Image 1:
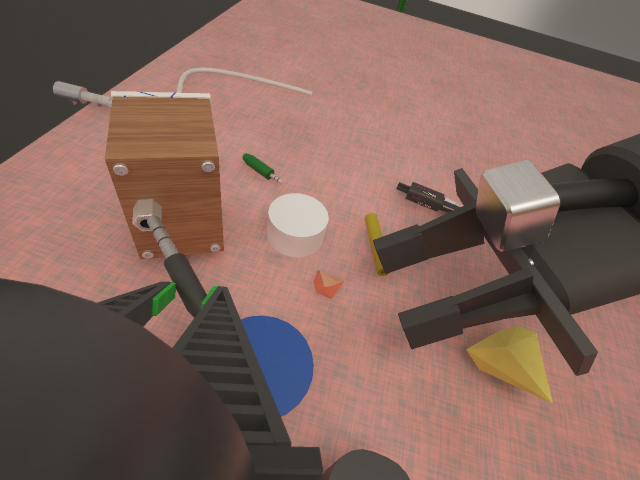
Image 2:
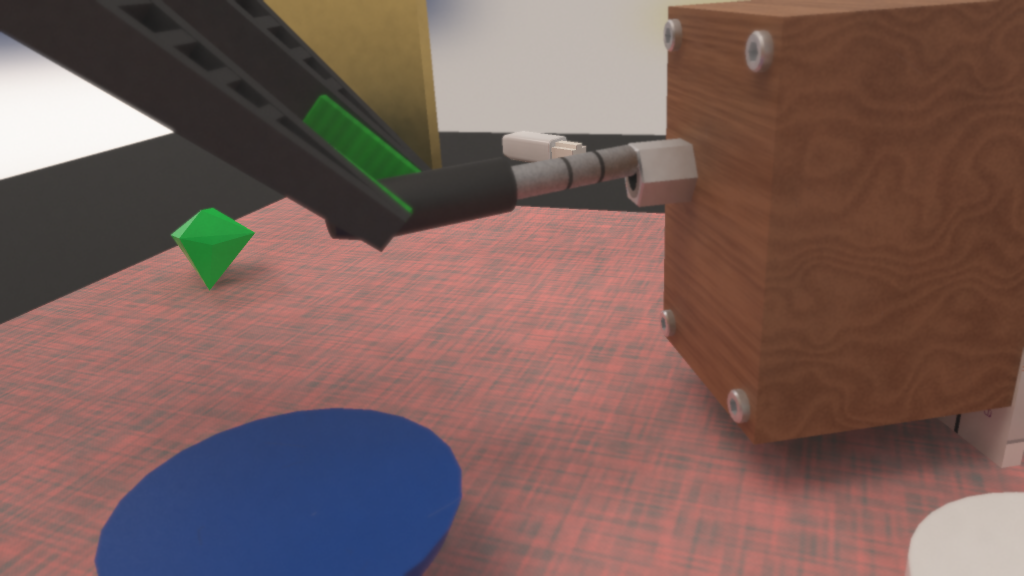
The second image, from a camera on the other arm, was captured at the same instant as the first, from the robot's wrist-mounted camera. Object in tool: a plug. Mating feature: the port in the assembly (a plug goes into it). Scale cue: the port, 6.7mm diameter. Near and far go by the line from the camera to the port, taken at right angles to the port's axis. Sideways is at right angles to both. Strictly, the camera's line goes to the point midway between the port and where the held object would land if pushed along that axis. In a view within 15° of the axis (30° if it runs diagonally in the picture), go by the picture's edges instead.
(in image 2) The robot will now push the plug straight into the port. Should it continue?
No. Swing the plug's tail end 5 deg toward the top of the picture and 19 deg to the far side, pivoting on its tip. Move the plug 3 mm toward the bottom of the picture and 4 mm to the far side. Then slide it straight in.
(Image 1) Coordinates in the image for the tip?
(152, 219)
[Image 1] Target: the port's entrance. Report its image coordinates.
(147, 223)
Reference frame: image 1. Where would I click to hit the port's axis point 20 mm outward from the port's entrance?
(146, 253)
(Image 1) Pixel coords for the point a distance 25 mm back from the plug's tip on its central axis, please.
(171, 253)
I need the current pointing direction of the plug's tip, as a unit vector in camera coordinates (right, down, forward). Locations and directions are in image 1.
[-0.56, -0.70, 0.44]
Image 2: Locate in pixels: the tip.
(632, 159)
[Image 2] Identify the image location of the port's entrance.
(632, 175)
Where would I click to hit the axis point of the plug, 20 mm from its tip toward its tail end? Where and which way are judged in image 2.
(549, 176)
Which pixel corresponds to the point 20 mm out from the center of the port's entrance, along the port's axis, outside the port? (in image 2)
(540, 184)
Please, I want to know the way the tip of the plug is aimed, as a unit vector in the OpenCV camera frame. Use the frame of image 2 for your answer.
[0.88, -0.23, 0.42]
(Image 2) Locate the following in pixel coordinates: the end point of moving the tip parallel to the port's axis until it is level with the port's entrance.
(637, 159)
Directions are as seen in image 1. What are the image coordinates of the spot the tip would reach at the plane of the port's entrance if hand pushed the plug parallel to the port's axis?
(152, 217)
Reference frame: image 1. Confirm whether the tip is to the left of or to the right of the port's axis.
right
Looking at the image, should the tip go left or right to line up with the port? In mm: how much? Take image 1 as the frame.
3 mm left
